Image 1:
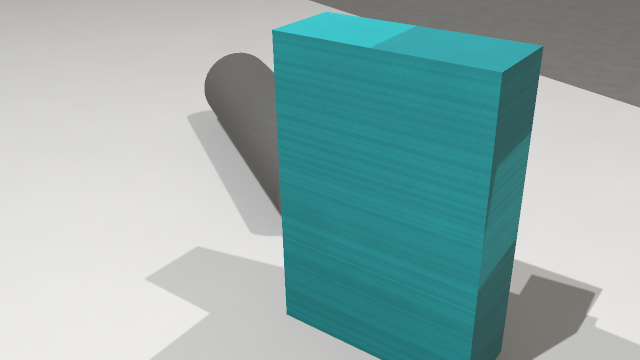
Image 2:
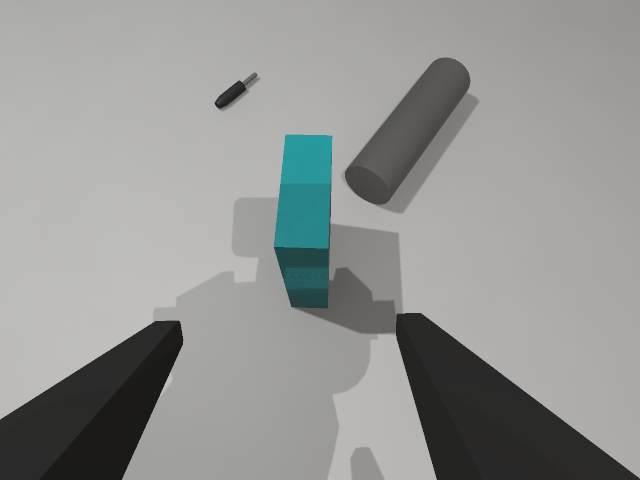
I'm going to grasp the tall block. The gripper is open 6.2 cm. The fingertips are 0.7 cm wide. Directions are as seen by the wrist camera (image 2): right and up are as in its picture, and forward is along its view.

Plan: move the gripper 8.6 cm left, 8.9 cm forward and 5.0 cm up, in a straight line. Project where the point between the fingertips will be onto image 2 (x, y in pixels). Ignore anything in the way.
(138, 192)

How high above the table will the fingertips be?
7.7 cm

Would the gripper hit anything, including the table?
No

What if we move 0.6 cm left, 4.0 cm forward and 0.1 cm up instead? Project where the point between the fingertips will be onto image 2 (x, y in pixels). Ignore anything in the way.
(280, 301)

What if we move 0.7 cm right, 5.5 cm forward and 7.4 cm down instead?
(315, 470)

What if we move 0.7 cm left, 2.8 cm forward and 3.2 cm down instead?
(274, 397)

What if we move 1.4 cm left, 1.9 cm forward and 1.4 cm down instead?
(252, 354)

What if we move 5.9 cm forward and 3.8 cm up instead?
(299, 211)

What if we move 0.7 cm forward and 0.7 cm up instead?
(290, 298)

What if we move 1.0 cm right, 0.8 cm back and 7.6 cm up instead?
(324, 51)

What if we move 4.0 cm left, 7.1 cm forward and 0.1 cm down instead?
(217, 294)
